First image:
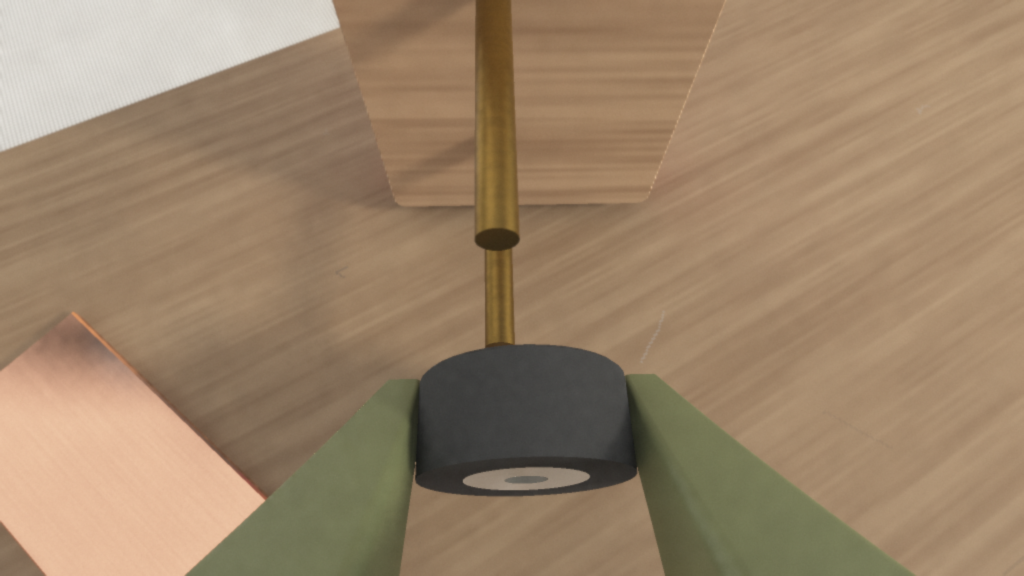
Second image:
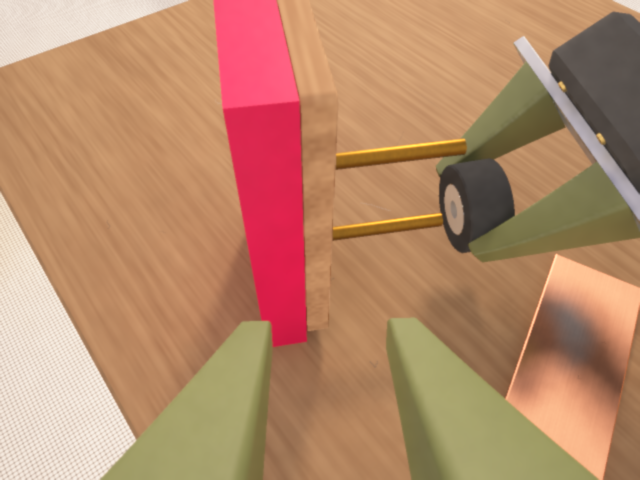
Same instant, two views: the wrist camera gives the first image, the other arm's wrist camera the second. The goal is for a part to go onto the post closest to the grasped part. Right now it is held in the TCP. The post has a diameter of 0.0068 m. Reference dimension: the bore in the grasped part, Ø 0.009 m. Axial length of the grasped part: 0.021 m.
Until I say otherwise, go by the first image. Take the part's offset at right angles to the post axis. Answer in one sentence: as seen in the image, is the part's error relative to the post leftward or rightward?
Its error is rightward.

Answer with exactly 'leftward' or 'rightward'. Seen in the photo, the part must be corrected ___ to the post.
leftward

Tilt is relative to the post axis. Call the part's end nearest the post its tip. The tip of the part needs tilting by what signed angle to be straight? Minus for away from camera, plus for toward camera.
+2.9°

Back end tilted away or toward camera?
toward

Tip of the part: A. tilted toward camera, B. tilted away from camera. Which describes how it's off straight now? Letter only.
B
